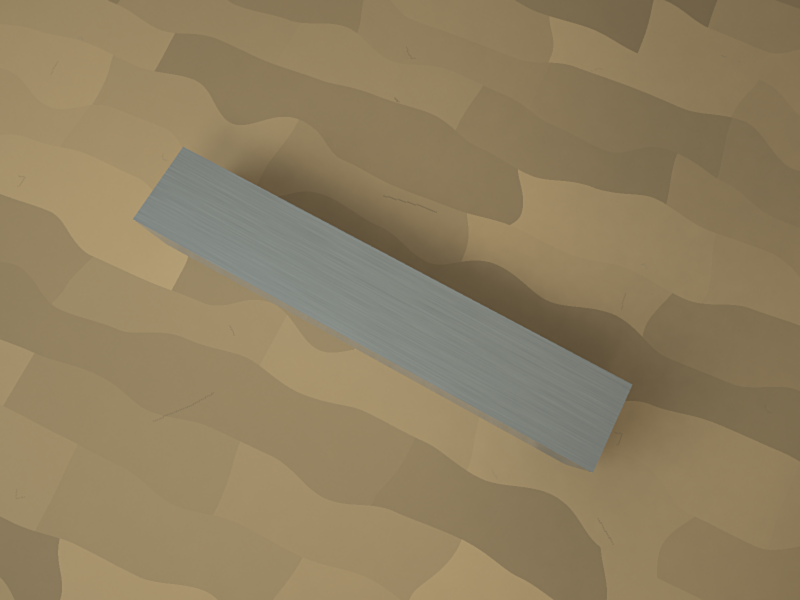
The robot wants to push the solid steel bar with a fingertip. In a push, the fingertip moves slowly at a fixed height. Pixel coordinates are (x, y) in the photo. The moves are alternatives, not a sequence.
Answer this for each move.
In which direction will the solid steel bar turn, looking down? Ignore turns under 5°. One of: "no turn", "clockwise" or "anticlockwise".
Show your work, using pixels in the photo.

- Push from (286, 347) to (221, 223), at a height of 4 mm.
Center of mass: (376, 307)
Looking along the push, its line passes 37 mm left of the center of mass.
Pushing on the left turns it clockwise.
Answer: clockwise

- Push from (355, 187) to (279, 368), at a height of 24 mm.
Center of mass: (376, 307)
Looking along the push, its line passes 22 mm right of the center of mass.
Pushing on the right turns it counterclockwise.
Answer: anticlockwise

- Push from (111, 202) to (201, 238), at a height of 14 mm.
Center of mass: (376, 307)
The line of the push goes through the center of mass.
That leaves almost no lever to turn it.
Answer: no turn

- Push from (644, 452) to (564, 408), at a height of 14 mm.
Center of mass: (376, 307)
The line of the push goes through the center of mass.
That leaves almost no lever to turn it.
Answer: no turn

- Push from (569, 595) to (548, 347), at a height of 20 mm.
Center of mass: (376, 307)
Looking along the push, its line passes 60 mm right of the center of mass.
Pushing on the right turns it counterclockwise.
Answer: anticlockwise

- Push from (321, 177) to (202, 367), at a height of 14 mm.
Center of mass: (376, 307)
Looking along the push, its line passes 44 mm right of the center of mass.
Pushing on the right turns it counterclockwise.
Answer: anticlockwise
